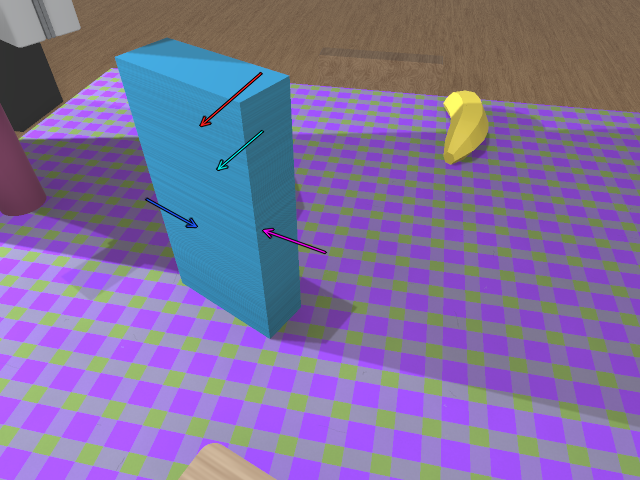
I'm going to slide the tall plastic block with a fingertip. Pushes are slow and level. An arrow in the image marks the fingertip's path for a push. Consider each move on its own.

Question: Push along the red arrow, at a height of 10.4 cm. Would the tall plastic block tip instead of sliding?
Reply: Yes.

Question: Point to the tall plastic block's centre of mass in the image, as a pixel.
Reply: (223, 203)

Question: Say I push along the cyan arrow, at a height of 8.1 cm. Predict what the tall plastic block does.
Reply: It starts to tip over.
